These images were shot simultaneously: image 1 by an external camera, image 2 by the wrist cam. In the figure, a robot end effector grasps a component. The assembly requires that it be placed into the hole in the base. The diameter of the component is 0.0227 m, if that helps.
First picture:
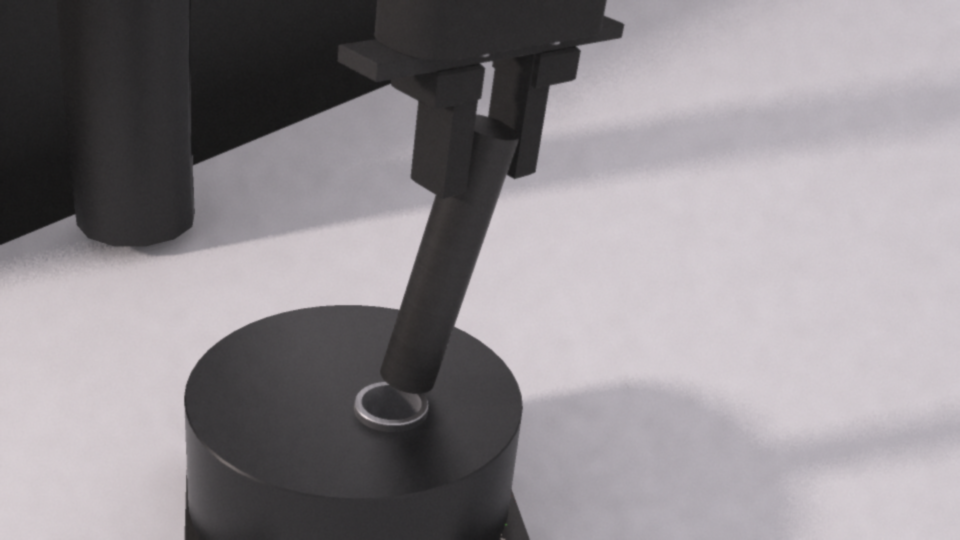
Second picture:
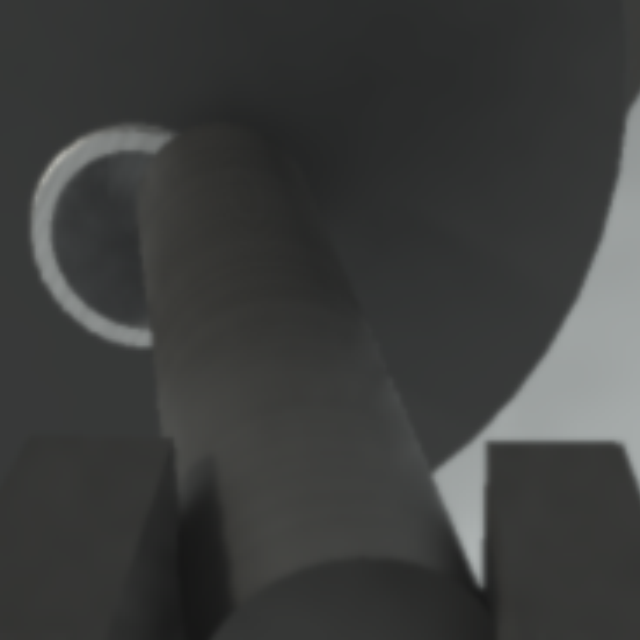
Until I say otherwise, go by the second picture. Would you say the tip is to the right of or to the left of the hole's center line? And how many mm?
12.1 mm right
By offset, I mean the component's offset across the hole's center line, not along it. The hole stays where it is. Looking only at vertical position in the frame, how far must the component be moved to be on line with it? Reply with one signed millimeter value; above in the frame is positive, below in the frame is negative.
-4.8 mm
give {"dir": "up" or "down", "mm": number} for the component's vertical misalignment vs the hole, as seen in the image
{"dir": "up", "mm": 4.8}
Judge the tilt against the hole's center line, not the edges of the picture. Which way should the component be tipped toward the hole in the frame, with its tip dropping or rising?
dropping
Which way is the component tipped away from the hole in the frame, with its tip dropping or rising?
rising
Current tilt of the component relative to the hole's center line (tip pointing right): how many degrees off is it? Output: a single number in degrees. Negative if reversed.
-10
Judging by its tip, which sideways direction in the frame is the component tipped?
Left
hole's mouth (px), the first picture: (391, 402)
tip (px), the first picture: (407, 377)
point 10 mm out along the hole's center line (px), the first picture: (393, 381)
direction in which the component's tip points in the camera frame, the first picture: [-0.30, 0.86, 0.42]
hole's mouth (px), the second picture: (141, 242)
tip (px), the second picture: (225, 211)
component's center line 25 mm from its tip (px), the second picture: (243, 277)
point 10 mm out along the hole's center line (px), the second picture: (129, 259)
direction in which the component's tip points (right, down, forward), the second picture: [-0.24, -0.54, 0.80]
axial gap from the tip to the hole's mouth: 4.3 mm
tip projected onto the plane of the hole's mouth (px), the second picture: (228, 205)
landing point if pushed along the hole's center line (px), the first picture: (406, 386)
